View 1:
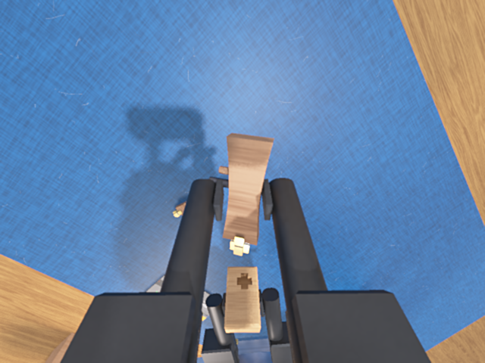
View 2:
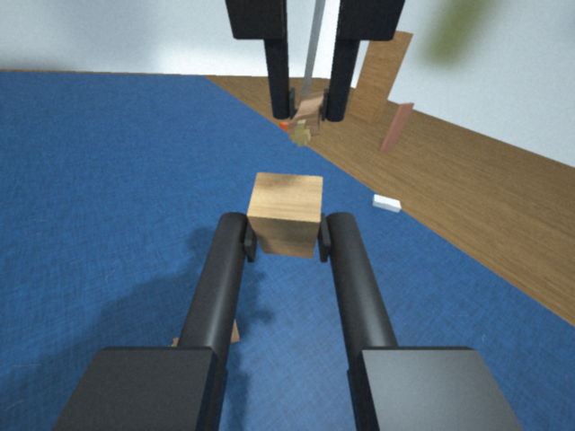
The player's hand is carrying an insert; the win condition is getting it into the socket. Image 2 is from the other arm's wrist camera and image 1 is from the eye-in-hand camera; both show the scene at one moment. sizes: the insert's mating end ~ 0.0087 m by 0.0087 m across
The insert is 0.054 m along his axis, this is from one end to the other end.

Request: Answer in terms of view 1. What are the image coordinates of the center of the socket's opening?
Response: (244,280)
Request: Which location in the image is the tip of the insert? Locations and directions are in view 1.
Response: (239,248)
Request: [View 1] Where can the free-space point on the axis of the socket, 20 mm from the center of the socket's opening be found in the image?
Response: (244,267)
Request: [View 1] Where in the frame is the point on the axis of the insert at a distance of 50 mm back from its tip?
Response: (249,147)
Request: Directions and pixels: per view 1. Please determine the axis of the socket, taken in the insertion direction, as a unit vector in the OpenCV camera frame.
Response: [0.01, 0.75, 0.67]
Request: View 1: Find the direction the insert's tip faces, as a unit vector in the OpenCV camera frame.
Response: [-0.08, 0.89, 0.45]
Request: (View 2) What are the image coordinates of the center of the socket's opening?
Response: (295,209)
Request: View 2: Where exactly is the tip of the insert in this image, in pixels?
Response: (300,138)
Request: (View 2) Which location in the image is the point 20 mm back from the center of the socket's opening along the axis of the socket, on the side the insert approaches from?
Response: (300,169)
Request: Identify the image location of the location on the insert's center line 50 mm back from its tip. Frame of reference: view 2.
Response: (314,100)
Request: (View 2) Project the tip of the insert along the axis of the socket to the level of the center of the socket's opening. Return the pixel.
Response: (290,209)
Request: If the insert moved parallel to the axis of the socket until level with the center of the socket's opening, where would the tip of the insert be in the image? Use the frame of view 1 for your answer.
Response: (241,279)
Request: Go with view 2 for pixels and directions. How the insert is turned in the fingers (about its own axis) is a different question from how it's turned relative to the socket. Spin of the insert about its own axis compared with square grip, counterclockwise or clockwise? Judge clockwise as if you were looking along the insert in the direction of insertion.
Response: clockwise
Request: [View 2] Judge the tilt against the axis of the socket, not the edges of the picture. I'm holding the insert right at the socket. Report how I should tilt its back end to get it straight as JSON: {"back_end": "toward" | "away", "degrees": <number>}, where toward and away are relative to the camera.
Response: {"back_end": "toward", "degrees": 14}
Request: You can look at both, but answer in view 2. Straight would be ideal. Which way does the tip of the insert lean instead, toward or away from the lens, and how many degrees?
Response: Toward the lens, 14°
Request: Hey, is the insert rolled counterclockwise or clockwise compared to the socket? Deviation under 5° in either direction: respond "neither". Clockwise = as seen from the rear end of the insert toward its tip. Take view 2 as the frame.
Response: clockwise
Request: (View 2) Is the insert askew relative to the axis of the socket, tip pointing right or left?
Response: left
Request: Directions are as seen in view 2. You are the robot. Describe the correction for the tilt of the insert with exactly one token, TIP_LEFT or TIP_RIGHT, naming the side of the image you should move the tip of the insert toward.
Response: TIP_RIGHT
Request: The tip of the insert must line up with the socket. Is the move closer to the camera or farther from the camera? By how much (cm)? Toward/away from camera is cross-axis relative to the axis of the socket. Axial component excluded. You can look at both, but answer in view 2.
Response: closer, 0.08 cm
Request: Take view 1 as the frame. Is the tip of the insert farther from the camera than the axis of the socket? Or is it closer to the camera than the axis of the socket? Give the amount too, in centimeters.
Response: farther, 0.06 cm
